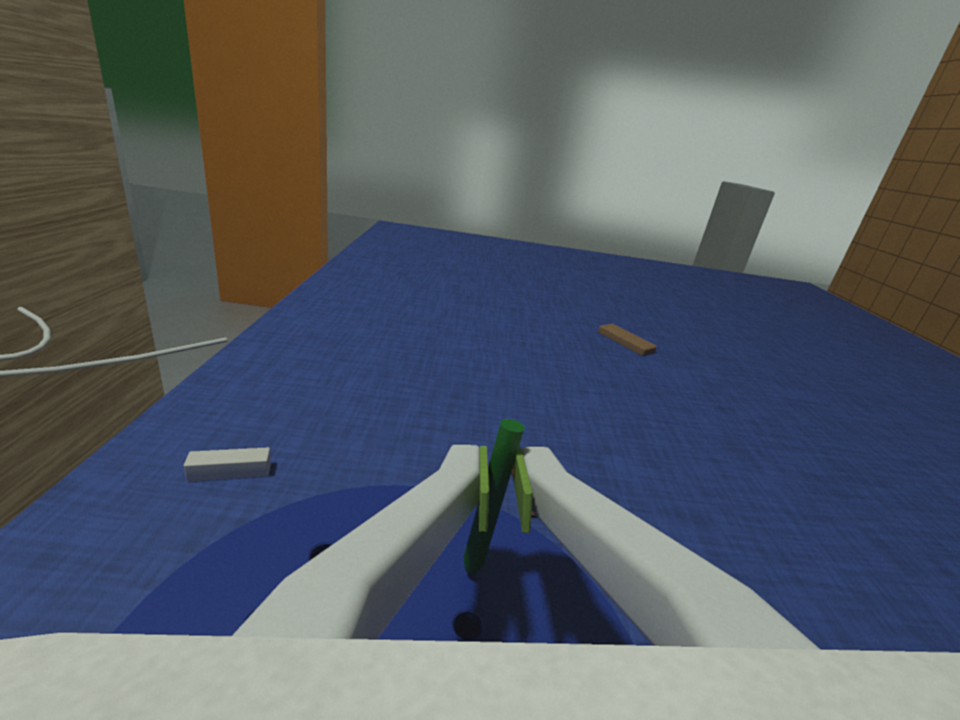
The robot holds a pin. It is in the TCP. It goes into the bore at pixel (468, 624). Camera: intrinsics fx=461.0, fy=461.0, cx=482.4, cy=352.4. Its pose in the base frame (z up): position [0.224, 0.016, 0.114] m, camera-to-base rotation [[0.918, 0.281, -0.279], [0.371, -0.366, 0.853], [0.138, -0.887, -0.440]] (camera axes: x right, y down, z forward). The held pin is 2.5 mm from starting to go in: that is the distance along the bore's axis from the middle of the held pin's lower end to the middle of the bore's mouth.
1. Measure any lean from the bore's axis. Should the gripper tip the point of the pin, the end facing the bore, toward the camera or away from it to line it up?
Away from it

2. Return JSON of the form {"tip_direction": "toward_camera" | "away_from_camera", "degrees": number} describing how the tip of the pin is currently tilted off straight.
{"tip_direction": "toward_camera", "degrees": 7}

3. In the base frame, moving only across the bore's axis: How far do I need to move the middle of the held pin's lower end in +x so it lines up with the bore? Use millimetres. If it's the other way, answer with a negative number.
5

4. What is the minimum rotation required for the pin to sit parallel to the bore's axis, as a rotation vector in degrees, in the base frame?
[8, -3, 0]

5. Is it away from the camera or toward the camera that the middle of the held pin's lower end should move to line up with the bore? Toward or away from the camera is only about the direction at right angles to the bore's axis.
toward

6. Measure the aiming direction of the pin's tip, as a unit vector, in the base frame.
[-0.05, -0.13, -0.99]

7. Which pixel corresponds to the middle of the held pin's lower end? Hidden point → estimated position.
(471, 569)

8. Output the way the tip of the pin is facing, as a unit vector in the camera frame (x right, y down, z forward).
[-0.23, 0.91, 0.34]

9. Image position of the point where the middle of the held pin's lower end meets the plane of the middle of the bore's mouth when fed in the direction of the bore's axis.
(470, 575)

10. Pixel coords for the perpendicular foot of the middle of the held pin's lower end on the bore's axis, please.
(469, 618)
